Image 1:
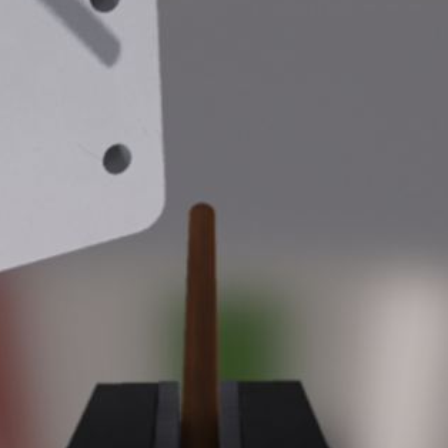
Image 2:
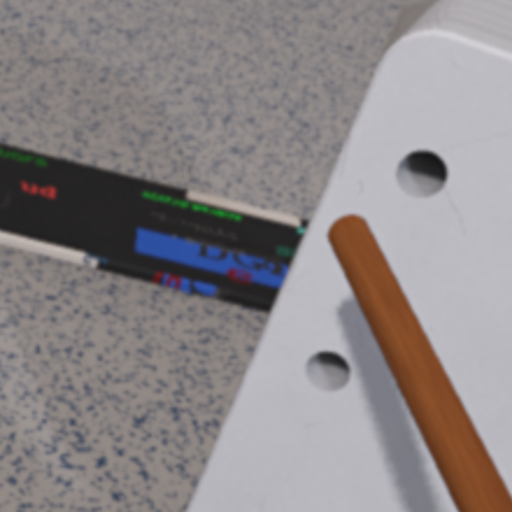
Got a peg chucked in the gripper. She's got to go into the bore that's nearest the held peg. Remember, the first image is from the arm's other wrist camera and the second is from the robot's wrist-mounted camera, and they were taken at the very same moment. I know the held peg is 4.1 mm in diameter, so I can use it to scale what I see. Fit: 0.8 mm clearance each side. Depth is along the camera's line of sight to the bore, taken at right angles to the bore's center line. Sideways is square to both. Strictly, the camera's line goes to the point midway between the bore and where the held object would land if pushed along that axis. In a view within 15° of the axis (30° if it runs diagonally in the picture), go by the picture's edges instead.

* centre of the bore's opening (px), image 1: [117, 159]
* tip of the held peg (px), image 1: [202, 213]
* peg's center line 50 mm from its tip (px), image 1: [200, 417]
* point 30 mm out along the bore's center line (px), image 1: [207, 226]
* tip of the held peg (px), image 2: [346, 230]
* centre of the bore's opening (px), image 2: [421, 174]
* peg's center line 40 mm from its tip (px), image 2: [474, 483]
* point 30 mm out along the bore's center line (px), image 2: [350, 269]
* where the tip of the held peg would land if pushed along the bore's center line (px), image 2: [404, 157]
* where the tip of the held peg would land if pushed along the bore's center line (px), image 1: [130, 161]
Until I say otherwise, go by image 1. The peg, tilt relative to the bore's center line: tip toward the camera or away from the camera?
away
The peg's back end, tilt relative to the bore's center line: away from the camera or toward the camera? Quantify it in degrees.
toward, 24.0°
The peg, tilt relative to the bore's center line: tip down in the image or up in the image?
up
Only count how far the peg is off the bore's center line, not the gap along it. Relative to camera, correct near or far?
Near
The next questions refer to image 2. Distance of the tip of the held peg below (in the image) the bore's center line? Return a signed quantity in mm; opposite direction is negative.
-1.5
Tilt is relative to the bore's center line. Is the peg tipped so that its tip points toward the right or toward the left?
Its tip points toward the left.
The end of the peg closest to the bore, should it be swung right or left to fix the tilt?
It should be swung right.
